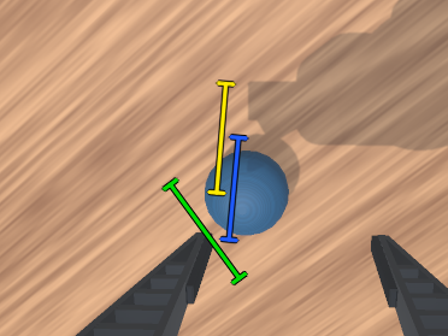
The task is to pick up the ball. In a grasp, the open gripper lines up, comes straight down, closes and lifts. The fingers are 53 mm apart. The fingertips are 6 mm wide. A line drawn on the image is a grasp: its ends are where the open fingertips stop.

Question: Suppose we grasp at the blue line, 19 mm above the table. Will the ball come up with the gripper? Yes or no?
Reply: Yes
